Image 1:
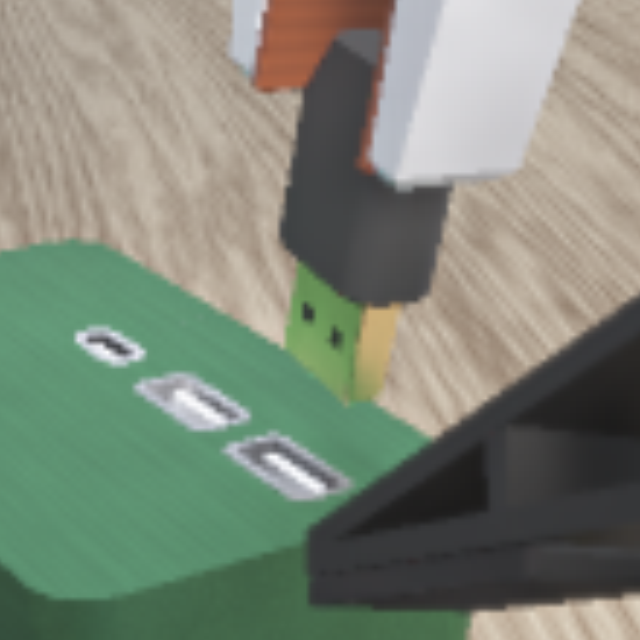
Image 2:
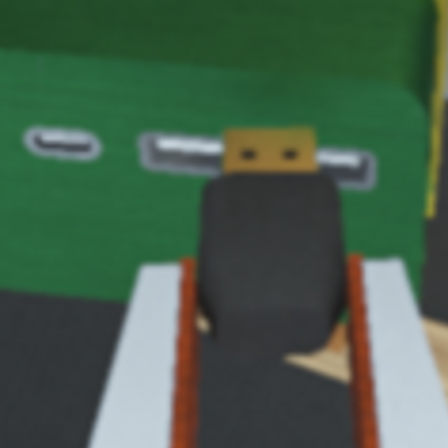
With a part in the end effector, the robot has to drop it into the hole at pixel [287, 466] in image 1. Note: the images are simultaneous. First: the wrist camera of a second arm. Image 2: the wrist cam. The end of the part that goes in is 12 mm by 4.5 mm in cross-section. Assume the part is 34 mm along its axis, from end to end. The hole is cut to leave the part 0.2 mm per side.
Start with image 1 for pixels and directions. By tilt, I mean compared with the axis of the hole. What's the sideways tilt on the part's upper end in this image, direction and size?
Right, 9°

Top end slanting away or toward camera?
toward

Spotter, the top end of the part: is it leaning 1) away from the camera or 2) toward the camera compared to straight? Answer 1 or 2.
2

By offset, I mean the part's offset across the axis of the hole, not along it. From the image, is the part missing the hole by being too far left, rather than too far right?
No

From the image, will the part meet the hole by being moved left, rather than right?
Yes

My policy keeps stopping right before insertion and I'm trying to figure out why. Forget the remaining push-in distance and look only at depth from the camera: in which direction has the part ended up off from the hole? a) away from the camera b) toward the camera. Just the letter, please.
a

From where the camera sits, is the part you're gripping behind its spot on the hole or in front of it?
Behind
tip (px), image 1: (330, 372)
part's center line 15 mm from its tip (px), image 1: (357, 240)
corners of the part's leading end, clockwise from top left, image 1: (281, 346), (318, 341), (381, 399), (344, 406)
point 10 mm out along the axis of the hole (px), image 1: (287, 372)
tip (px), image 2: (269, 141)
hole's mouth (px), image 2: (322, 166)
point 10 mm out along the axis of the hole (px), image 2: (312, 218)
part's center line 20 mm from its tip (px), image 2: (271, 244)
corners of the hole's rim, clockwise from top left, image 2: (277, 149), (367, 157), (367, 183), (278, 175)
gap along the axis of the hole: 5.7 mm
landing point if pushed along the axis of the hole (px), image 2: (276, 112)
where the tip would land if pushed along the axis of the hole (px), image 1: (330, 424)
